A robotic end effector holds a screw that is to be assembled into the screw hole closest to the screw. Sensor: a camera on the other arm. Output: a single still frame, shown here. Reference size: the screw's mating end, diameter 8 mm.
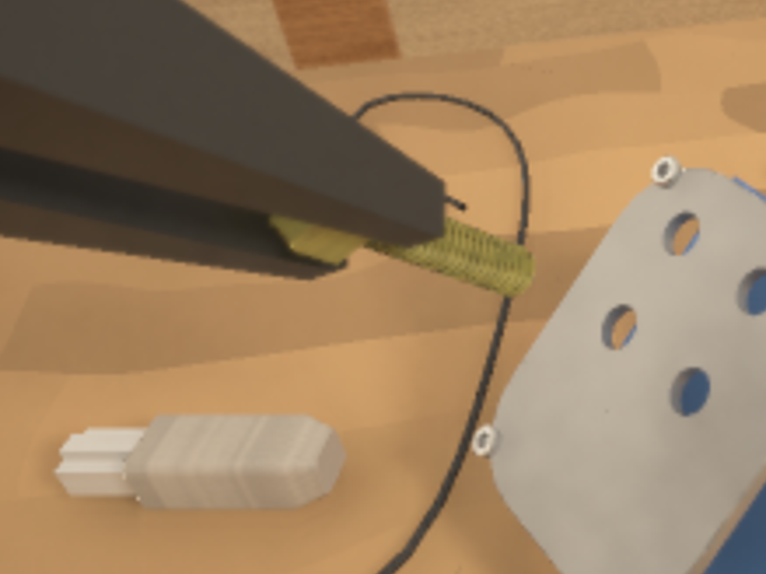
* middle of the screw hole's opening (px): [618, 327]
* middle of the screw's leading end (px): [516, 272]
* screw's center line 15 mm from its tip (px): [439, 243]
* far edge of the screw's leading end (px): [500, 265]
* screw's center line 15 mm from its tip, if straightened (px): [437, 236]
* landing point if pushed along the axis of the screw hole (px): [641, 328]
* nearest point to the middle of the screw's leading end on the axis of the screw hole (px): [493, 271]
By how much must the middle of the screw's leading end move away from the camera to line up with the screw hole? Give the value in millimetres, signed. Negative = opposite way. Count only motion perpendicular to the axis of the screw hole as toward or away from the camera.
5.3
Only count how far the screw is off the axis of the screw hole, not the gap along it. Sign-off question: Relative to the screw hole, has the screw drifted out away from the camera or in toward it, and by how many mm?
In toward the camera, 5.3 mm
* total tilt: 5 degrees
